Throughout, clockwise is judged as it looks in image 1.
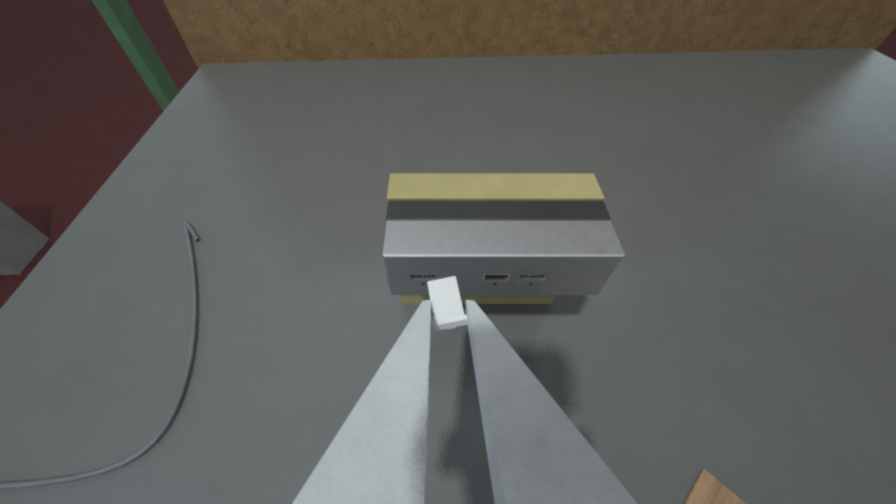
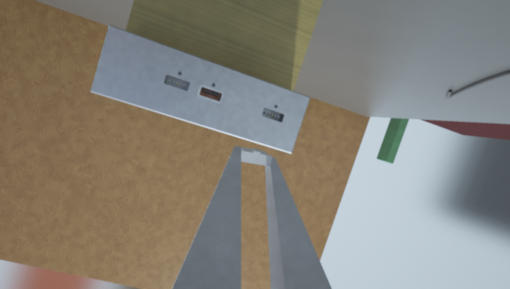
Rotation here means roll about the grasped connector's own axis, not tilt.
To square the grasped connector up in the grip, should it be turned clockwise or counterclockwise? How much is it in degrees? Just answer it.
Clockwise, 8 degrees
